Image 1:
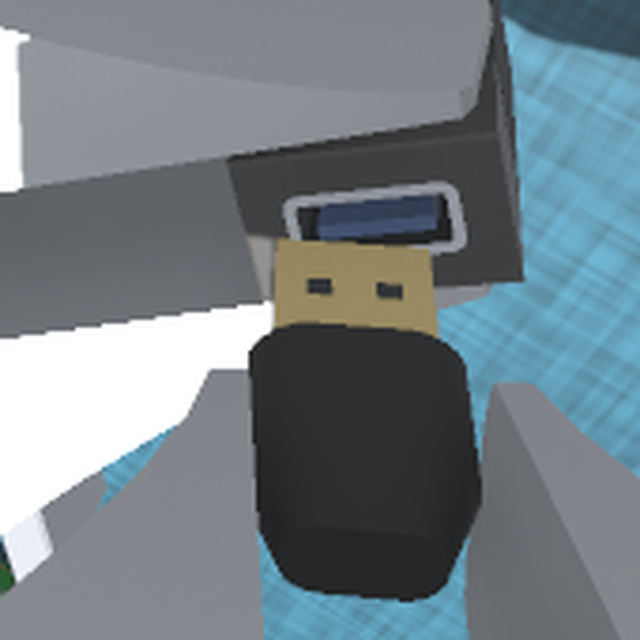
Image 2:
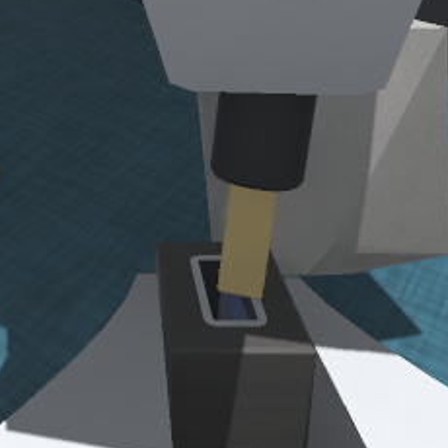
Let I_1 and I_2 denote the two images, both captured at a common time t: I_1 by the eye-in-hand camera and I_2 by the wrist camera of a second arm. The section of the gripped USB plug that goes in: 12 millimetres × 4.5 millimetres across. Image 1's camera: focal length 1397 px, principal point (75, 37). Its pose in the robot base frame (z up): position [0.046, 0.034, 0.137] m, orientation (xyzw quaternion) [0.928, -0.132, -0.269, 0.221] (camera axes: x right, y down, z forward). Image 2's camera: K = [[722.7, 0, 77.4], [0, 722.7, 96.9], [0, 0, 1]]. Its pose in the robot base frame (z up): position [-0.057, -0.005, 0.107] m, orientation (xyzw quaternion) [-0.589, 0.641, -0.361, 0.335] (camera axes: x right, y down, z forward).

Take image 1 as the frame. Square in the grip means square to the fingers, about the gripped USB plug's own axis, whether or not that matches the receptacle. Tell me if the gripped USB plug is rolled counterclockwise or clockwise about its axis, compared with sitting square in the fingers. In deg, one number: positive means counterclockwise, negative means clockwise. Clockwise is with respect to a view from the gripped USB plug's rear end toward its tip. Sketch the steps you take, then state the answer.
Across its tip, its midline runs from (275, 258) to (427, 268)
Square in the fingers, that would run from (275, 258) to (427, 269)
So it's rolled about 1° counterclockwise
So: 1

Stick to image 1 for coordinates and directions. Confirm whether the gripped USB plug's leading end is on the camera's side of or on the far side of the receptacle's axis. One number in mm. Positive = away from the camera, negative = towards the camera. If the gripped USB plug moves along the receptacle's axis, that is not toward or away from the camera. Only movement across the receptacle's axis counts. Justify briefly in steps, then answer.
Image 1: tip at (350, 263), receptacle at (373, 224)
Image 2: tip at (242, 271), receptacle at (226, 288)
Let g be the gap along the axis, d the offset away from image 1's camera, and s the offset to the right in image 1
s ≈ -1.5 mm
In image 1 it looks 3.4 mm out along the axis: 0.56 g + 0.83 d + 0.01 s = 3.4
In image 2 it looks 2.0 mm out along the axis: 0.85 g - 0.05 d + 0.53 s = 2.0
Solving: g = 3.4 mm, d = 1.8 mm
So: 1.8

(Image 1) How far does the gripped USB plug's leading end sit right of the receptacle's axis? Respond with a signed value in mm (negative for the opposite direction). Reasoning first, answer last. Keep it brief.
Tip at (350, 263), receptacle at (373, 224)
Gap along the axis ≈ 3.3 mm
Pushed straight in, it lands at (353, 240)
Its miss has a component of 18.3 px left
Scale that way ≈ 12.49 px/mm
Offset = 18.3 / 12.49 = 1.5 mm
So: -1.5

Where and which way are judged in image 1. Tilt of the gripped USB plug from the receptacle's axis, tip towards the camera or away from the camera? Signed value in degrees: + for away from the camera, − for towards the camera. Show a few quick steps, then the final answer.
Tip at (350, 263)
20 mm back along its center line: (358, 453)
If it were straight, that would be at (329, 434)
The difference has a component of 15.3 px away from the camera
At about 11.21 px/mm, that's 15.3 / 11.21 = 1.4 mm
Its rear end leans asin(1.4 / 20) = 4° that way, so its tip points towards the camera
So: -4

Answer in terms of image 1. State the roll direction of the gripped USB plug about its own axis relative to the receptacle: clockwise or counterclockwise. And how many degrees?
clockwise, 15°

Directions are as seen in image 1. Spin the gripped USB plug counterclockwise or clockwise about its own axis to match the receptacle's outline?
counterclockwise

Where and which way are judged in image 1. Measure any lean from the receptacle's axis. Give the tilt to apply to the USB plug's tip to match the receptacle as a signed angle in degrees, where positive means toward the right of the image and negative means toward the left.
+6°
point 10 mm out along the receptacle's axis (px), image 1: (366, 297)
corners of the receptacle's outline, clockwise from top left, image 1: (294, 207), (445, 191), (455, 241), (305, 254)
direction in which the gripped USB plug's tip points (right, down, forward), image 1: [0.14, -0.51, 0.85]
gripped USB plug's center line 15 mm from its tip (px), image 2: (261, 139)
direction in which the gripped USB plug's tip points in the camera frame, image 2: [-0.07, 0.97, 0.23]
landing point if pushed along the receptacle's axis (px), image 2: (241, 297)
